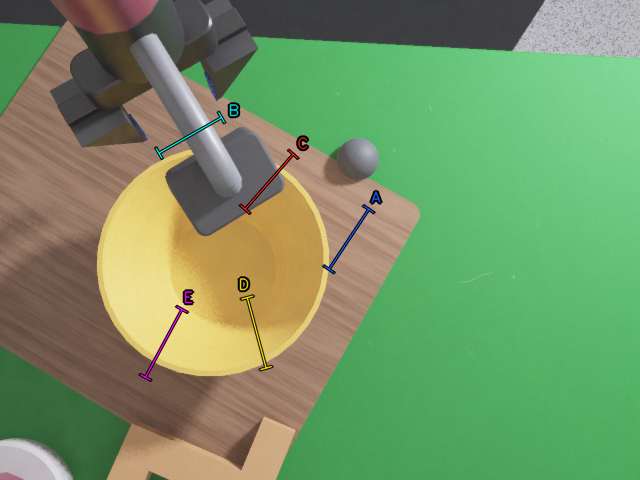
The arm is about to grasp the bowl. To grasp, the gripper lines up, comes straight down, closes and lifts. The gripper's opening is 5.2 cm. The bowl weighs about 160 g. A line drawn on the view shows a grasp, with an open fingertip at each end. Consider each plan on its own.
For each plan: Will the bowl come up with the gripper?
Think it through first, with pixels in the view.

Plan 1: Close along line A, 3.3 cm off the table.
Open fingertips: (329, 269) and (368, 209)
Way in: a finger hits the bowl at (327, 265).
Answer: No

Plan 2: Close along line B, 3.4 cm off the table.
Open fingertips: (159, 153) and (221, 117)
Way in: clear.
Between the pads: nothing. They close 1.1 cm to the side of it.
Answer: No
